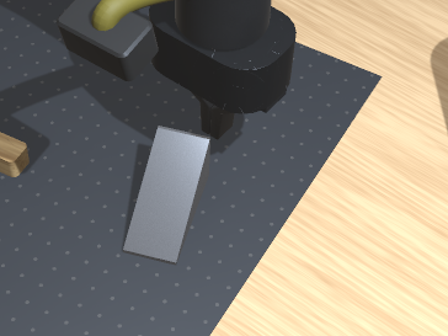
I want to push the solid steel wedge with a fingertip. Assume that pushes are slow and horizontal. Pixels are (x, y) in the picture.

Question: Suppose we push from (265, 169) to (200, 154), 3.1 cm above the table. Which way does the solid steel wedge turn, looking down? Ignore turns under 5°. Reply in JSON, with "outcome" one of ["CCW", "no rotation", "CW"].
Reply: {"outcome": "CCW"}
